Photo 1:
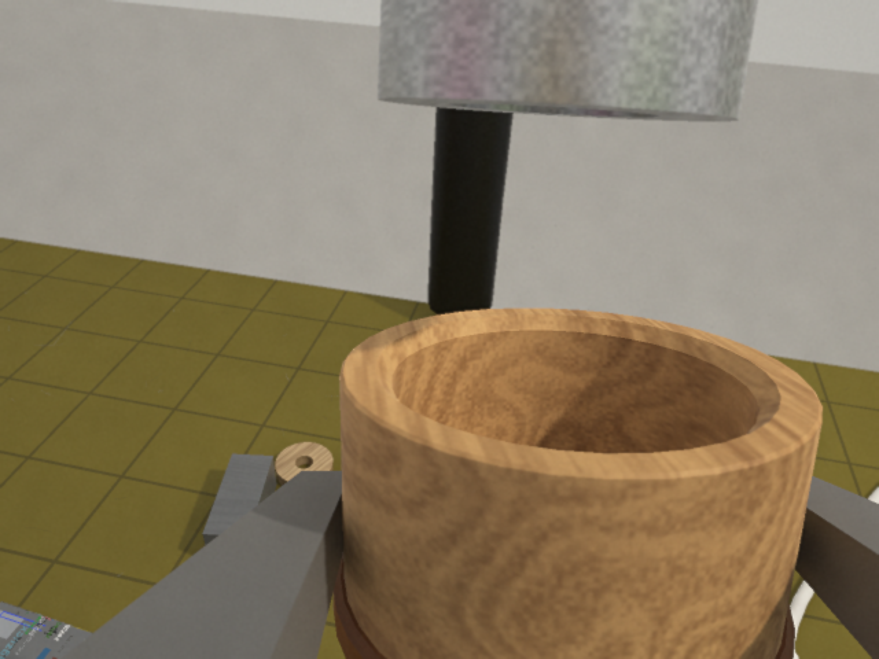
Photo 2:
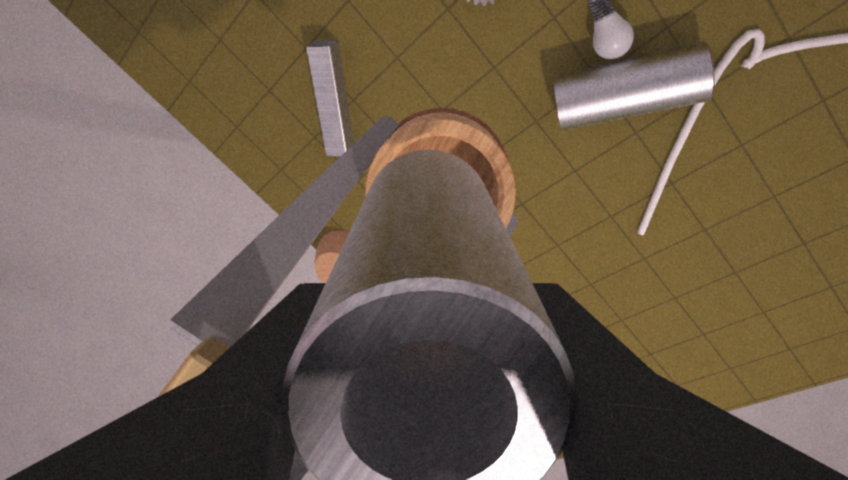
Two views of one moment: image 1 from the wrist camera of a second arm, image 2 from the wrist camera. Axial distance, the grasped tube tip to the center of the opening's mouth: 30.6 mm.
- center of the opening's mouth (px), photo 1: [569, 366]
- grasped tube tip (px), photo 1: [552, 110]
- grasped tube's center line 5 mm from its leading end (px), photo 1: [557, 63]
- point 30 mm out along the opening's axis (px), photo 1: [587, 116]
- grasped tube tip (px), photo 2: [427, 211]
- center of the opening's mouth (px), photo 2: [439, 196]
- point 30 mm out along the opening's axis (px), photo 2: [437, 218]
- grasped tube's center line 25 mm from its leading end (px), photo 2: [428, 237]
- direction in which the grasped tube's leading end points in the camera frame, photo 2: [0.00, -0.34, 0.94]
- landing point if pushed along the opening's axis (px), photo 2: [431, 189]
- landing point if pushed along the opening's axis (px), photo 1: [537, 365]
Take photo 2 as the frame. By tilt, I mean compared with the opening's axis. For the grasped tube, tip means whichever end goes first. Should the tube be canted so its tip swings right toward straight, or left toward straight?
Right
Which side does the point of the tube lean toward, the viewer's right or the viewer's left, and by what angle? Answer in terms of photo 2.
The viewer's left, 3°
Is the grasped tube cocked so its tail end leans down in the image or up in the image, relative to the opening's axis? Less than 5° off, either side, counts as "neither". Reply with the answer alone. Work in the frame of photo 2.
neither
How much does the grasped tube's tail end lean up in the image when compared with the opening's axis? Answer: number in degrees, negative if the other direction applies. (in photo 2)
0
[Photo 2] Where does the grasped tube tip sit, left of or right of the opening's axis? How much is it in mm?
left, 3.2 mm
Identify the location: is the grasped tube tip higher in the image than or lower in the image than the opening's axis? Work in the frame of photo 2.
higher
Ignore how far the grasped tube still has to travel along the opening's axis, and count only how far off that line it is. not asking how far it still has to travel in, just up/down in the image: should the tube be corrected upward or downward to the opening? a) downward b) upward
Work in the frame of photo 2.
a
